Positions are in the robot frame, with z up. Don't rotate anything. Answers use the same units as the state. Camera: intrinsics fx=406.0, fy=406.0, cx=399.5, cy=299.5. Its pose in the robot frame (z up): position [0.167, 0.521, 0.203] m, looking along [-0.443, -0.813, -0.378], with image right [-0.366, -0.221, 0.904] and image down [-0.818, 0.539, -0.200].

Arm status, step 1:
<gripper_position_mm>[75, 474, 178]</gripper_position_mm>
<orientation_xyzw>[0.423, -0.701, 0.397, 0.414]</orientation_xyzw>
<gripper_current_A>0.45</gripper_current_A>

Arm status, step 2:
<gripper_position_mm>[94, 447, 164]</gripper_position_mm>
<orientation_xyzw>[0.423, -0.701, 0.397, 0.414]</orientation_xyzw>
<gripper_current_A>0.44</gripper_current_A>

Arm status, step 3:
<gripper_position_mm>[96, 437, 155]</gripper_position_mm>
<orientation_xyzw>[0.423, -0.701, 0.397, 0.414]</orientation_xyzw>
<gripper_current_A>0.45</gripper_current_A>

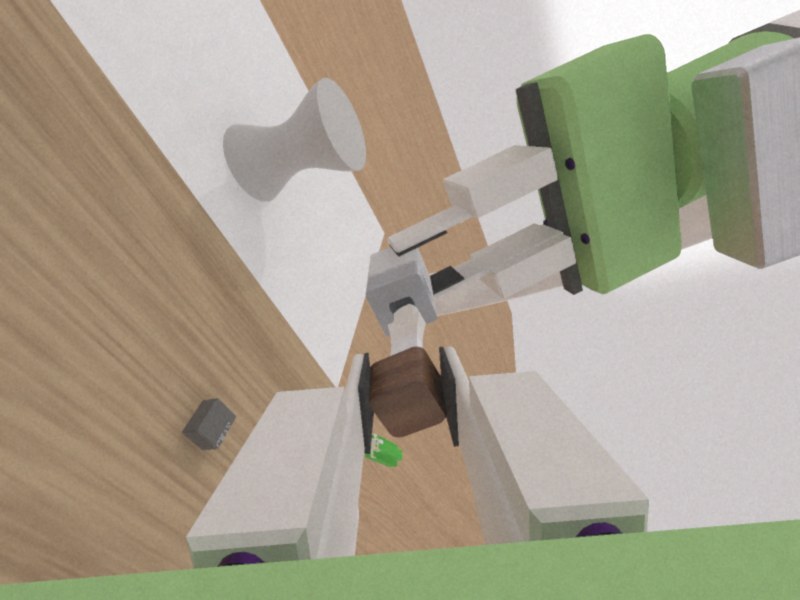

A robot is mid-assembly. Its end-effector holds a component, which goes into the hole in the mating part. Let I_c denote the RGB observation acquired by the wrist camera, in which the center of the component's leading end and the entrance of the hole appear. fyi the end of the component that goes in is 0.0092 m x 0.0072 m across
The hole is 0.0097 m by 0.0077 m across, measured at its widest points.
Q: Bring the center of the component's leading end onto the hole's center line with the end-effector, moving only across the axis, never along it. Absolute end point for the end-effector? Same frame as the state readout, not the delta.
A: [96, 437, 153]
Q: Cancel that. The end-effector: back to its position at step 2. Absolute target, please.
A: [94, 447, 164]
